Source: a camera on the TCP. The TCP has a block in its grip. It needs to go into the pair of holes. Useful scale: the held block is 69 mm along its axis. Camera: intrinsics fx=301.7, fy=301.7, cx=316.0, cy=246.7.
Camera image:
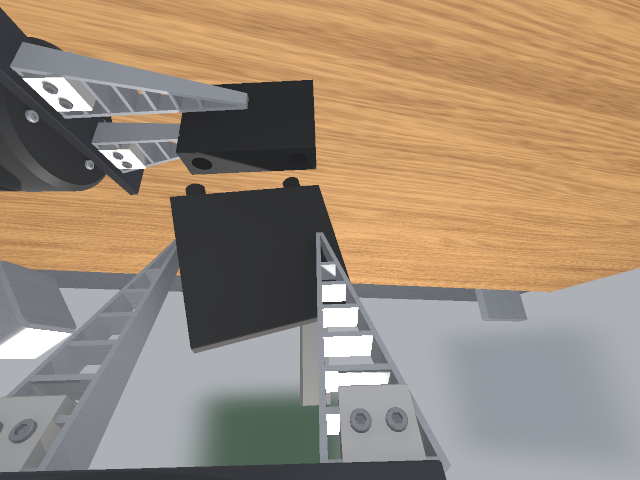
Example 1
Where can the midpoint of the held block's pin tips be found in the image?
[245, 184]
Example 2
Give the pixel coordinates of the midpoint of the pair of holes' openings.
[249, 161]
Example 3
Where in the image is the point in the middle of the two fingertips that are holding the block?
[250, 241]
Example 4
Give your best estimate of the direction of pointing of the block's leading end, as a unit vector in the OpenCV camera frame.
[-0.27, -0.91, 0.32]
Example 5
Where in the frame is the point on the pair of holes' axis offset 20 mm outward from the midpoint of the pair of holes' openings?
[247, 199]
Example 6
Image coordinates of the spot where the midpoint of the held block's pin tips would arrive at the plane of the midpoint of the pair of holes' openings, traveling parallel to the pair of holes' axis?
[246, 169]
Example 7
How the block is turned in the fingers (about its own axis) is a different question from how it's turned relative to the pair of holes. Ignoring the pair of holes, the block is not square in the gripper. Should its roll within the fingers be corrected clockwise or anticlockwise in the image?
Anticlockwise
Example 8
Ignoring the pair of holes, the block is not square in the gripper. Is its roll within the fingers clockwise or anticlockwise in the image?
Clockwise
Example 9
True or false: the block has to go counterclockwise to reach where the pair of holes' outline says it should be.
True.
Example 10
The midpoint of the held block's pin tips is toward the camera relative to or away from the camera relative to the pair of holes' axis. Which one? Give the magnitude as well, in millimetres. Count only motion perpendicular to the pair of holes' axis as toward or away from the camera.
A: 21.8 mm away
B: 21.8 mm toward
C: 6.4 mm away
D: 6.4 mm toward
C
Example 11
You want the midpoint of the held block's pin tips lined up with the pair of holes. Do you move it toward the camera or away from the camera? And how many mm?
6.4 mm toward
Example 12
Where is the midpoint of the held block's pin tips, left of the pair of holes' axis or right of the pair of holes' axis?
Left
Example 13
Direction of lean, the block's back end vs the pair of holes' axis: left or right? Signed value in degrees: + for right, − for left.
+14
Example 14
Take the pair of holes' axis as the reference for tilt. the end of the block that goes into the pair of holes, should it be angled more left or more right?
right
